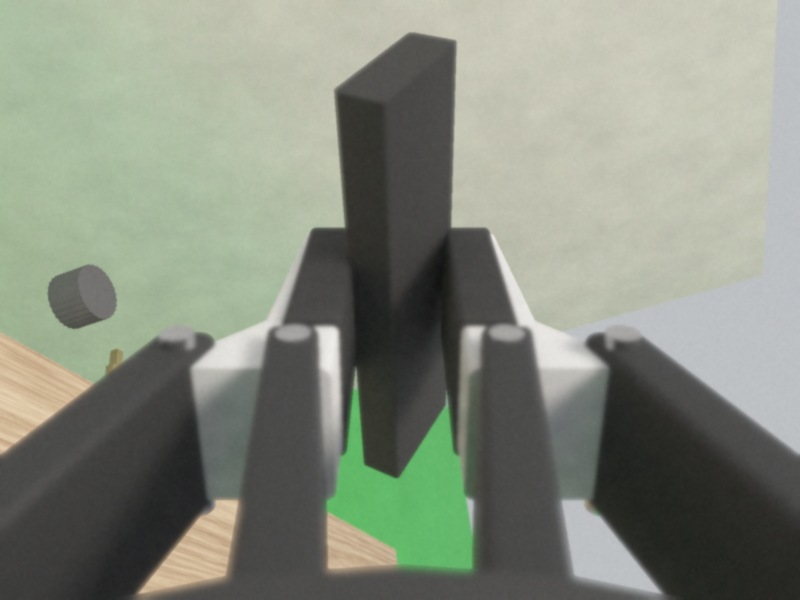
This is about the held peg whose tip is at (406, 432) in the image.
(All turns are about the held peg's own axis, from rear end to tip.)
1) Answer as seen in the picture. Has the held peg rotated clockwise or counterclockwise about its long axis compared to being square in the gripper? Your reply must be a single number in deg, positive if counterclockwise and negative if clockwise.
-28
